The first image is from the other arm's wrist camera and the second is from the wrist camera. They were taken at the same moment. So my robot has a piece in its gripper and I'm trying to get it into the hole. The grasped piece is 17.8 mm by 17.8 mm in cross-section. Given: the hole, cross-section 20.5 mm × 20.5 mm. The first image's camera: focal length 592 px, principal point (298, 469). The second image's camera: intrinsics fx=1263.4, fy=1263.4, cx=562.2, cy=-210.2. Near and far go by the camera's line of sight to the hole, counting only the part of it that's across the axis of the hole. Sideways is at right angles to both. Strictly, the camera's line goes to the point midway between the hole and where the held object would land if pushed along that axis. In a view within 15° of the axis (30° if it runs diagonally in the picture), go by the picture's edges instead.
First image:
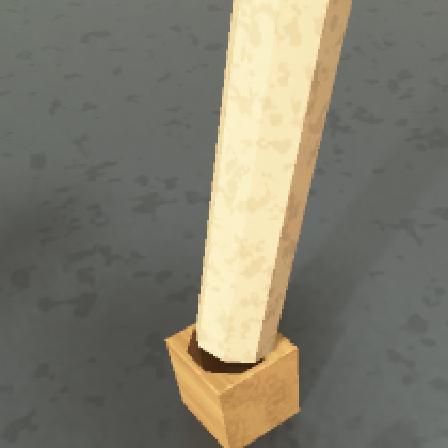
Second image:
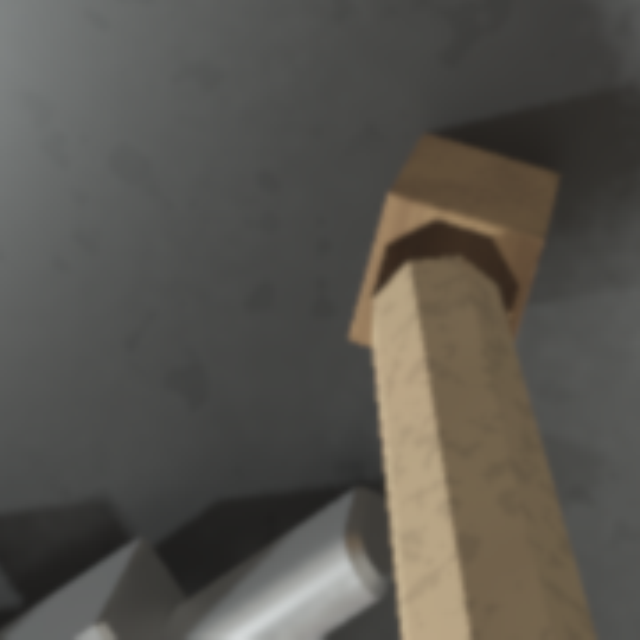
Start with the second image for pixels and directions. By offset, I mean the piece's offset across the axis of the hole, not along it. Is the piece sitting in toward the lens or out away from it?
out
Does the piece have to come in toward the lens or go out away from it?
in
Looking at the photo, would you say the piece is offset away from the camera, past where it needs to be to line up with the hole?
Yes
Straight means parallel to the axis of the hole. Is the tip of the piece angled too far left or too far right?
Too far left
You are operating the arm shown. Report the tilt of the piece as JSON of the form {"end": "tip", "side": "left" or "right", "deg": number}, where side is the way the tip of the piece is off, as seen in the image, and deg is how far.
{"end": "tip", "side": "left", "deg": 18}
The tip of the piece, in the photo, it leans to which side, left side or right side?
left
